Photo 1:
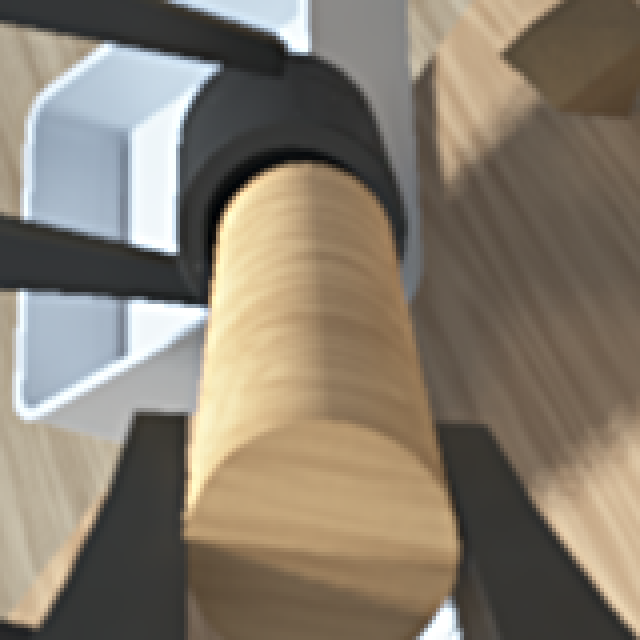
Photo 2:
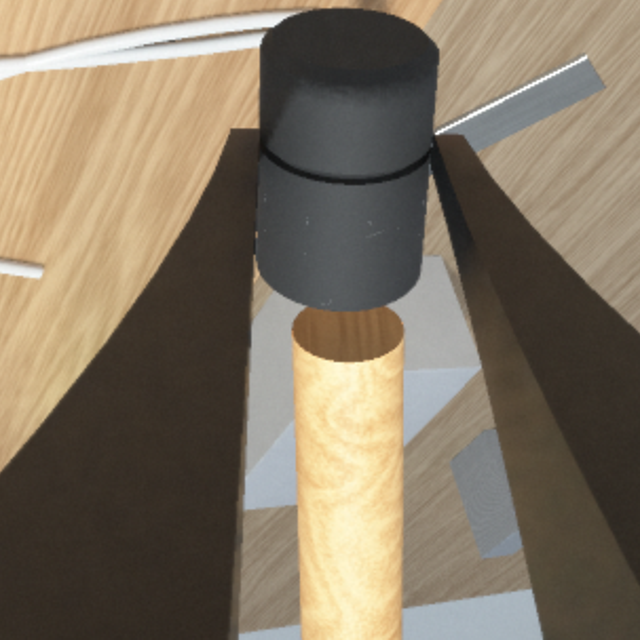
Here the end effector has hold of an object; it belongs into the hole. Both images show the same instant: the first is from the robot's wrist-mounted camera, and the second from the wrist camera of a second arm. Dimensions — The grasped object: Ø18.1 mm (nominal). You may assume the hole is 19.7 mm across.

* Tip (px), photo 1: [305, 249]
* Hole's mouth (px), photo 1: [290, 232]
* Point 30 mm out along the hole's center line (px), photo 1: [303, 321]
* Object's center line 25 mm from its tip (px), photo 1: [308, 312]
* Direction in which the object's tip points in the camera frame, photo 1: [0.06, -0.18, 0.98]
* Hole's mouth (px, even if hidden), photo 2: [338, 262]
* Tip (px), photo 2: [347, 328]
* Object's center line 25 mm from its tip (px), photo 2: [349, 454]
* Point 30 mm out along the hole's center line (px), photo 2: [330, 414]
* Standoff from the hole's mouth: 12.9 mm
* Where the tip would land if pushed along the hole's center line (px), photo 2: [351, 260]
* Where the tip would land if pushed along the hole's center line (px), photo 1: [300, 214]
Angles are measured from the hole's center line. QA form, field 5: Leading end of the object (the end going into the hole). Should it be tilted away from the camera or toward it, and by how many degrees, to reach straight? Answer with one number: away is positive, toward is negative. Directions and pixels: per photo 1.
-4°
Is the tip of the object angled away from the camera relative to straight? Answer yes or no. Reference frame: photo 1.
yes
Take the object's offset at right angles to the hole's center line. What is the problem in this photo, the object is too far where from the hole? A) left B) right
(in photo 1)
B
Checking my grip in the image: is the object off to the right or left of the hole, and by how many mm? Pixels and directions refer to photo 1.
Right, 1.3 mm
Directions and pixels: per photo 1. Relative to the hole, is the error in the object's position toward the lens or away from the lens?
Toward the lens
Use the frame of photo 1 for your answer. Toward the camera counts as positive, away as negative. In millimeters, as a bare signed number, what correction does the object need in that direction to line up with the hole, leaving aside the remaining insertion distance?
-1.8
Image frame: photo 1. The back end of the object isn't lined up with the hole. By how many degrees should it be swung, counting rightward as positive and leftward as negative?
+2°
